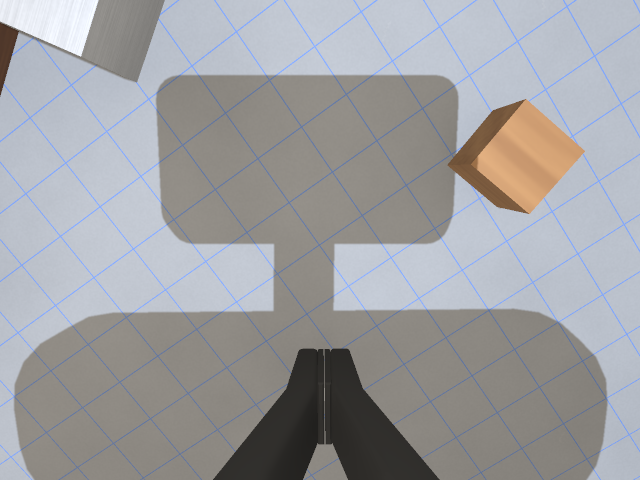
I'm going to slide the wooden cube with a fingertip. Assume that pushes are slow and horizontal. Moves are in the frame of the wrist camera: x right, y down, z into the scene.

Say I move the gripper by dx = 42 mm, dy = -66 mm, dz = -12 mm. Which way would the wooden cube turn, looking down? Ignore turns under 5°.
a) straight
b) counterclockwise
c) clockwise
c

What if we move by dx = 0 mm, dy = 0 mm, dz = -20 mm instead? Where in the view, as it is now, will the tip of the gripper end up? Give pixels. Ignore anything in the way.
(325, 399)

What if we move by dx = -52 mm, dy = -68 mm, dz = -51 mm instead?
(49, 100)
